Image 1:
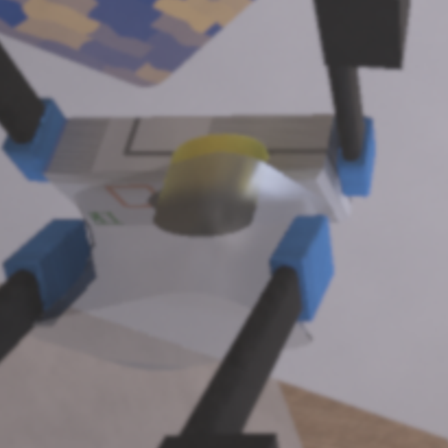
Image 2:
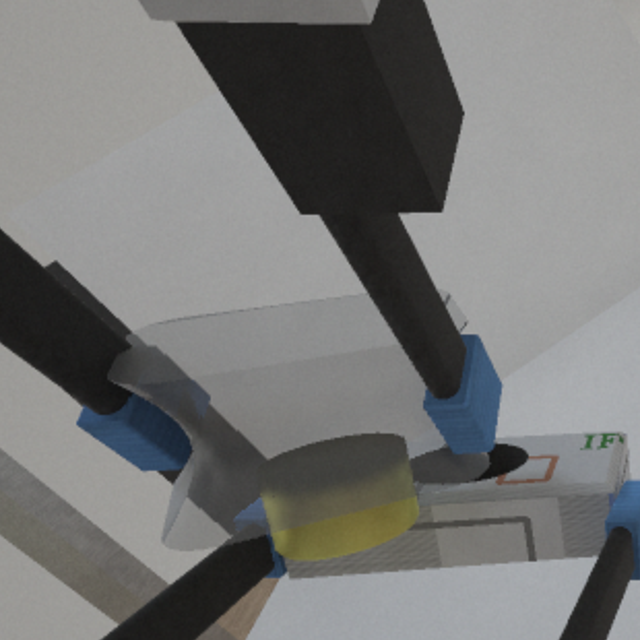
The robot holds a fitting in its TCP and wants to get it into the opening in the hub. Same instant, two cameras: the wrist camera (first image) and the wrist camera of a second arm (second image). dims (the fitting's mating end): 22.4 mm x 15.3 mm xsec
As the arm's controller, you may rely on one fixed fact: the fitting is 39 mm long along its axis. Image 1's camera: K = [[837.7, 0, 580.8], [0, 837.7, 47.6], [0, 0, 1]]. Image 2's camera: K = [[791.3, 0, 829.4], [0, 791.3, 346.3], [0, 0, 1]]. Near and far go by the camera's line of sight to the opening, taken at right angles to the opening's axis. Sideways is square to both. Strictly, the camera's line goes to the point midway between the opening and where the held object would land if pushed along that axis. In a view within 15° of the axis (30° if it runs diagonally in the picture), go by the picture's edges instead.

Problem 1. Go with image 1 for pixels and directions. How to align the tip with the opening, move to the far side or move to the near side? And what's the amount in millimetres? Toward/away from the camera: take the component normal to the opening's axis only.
Far side, 28.0 mm
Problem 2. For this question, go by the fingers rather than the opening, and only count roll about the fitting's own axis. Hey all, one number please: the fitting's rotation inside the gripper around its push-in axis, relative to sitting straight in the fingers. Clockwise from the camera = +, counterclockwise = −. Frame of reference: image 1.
-25°
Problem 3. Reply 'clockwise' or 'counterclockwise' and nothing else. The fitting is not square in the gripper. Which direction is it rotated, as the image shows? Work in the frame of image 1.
counterclockwise
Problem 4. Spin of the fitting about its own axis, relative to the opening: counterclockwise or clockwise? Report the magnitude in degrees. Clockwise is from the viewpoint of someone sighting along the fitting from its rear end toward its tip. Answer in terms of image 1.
Counterclockwise, 25°
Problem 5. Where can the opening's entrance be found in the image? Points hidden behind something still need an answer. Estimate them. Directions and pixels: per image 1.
[202, 204]
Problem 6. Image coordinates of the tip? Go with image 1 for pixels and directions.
[221, 152]
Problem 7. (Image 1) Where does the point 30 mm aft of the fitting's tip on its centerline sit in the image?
[184, 289]
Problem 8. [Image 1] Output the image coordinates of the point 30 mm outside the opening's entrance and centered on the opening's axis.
[168, 330]
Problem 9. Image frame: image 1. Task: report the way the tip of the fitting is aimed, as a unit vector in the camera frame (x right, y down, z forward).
[-0.02, -0.81, 0.59]
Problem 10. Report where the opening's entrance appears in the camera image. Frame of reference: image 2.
[466, 462]
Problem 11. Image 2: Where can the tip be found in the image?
[351, 532]
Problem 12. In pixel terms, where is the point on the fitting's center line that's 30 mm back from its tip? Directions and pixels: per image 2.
[315, 378]
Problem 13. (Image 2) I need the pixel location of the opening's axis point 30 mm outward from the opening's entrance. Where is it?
[443, 328]
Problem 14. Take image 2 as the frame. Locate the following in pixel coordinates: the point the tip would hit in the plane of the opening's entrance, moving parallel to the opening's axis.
[351, 533]
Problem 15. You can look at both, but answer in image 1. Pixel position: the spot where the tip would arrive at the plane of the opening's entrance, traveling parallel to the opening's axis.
[221, 152]
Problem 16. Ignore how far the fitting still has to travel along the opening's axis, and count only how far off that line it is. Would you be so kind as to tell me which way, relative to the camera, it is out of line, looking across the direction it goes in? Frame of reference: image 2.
Toward the camera
